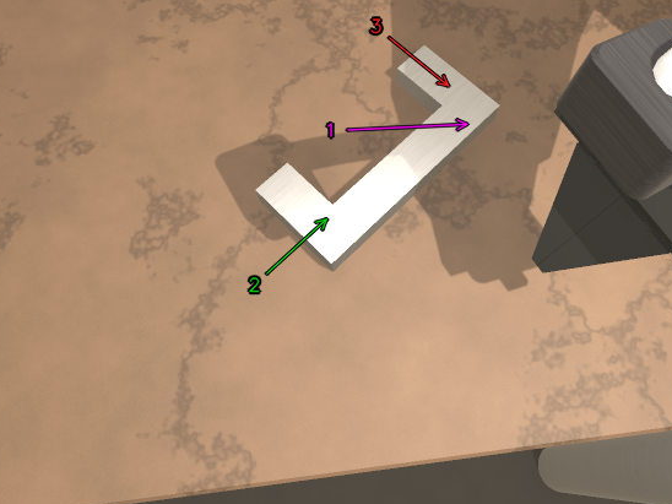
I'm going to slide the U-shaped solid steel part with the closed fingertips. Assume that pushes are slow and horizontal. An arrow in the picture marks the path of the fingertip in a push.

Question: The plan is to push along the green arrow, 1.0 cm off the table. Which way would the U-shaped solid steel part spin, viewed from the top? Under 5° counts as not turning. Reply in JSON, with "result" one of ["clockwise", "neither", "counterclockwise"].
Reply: {"result": "neither"}
